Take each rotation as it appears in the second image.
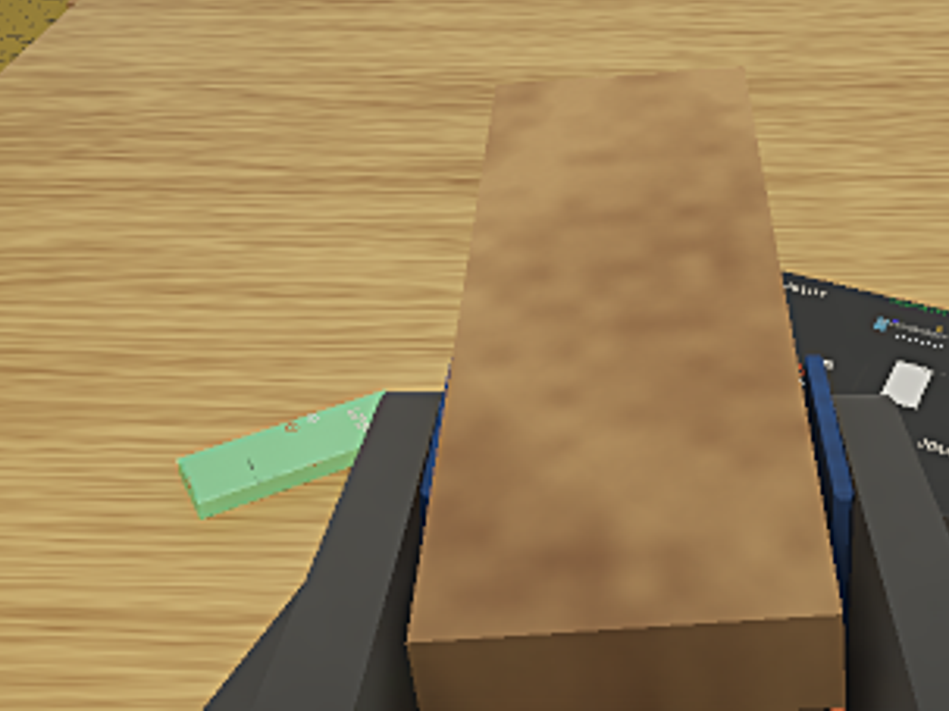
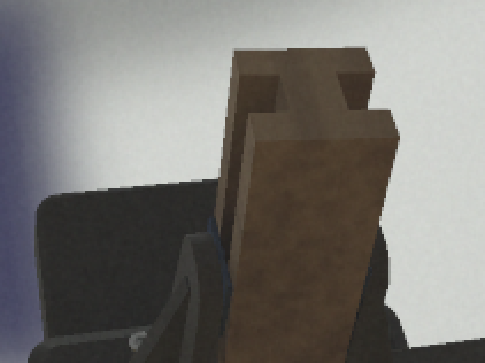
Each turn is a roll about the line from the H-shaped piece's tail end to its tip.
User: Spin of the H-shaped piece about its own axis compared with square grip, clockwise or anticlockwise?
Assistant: Clockwise

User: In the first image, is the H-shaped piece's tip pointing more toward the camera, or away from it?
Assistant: Away

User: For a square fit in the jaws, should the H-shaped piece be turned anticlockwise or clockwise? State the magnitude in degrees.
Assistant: Anticlockwise, 5 degrees

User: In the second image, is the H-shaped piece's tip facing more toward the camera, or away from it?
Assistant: Toward
